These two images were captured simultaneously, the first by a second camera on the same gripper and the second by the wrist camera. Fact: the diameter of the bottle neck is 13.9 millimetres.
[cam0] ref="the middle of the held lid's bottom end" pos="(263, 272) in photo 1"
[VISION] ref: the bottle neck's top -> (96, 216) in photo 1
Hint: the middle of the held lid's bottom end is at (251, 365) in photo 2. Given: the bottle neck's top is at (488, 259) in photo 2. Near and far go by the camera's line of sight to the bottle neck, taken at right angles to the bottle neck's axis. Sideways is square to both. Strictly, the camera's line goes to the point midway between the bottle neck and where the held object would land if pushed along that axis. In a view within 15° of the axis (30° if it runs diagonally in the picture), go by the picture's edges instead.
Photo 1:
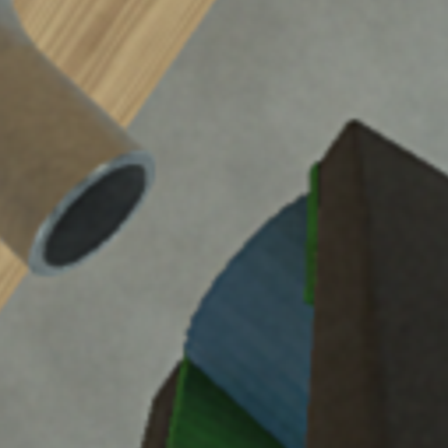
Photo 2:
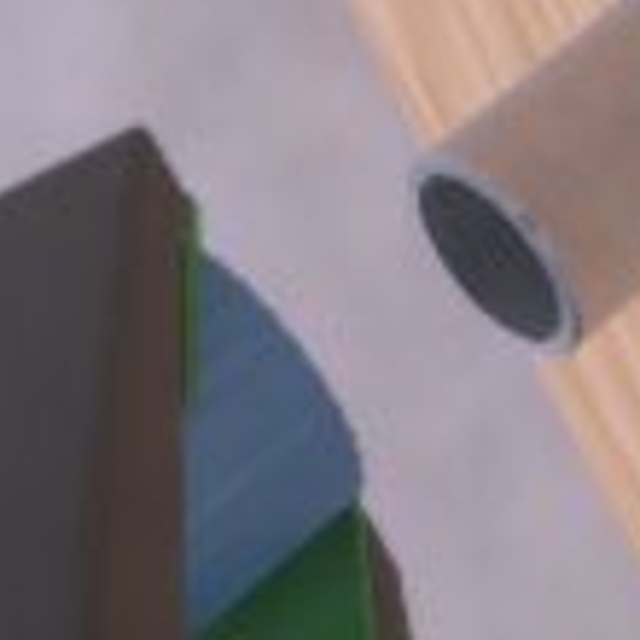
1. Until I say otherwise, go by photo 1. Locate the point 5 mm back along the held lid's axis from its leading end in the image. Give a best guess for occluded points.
(304, 308)
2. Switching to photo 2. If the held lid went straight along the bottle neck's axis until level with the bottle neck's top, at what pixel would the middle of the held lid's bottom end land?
(389, 256)
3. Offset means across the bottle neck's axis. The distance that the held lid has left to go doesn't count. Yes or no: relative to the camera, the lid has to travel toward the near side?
Yes
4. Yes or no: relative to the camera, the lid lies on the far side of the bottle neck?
Yes
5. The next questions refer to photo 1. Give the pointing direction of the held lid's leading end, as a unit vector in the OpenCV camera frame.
[-0.74, -0.58, 0.33]
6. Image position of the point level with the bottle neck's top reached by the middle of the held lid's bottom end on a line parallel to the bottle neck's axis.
(178, 193)
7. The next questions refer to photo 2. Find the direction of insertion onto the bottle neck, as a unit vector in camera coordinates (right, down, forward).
[0.74, -0.53, 0.42]
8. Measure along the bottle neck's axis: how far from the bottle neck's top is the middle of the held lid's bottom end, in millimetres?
11.0 mm
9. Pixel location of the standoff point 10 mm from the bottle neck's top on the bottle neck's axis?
(358, 365)
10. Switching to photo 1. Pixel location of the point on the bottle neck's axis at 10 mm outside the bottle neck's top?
(176, 293)
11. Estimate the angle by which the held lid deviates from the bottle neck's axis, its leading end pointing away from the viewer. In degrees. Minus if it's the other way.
0
